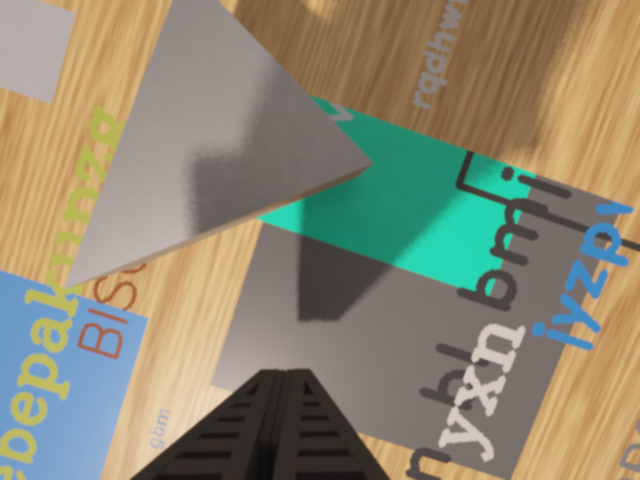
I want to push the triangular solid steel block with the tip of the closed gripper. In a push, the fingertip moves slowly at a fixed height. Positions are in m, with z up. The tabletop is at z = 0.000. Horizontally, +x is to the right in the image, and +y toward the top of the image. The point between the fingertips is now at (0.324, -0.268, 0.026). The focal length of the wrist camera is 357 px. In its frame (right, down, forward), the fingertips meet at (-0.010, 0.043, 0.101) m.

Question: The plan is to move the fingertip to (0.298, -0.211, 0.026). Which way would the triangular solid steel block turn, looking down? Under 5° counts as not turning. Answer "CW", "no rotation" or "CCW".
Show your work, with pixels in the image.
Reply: The push goes from (285, 392) to (189, 188).
In the image, it goes mostly up.
The center of mass is at (225, 154). Projected to the push's height, it's at (216, 149).
The push's line passes left of the center of mass.
Pushing up, left of the center of mass, turns it clockwise.
Answer: CW
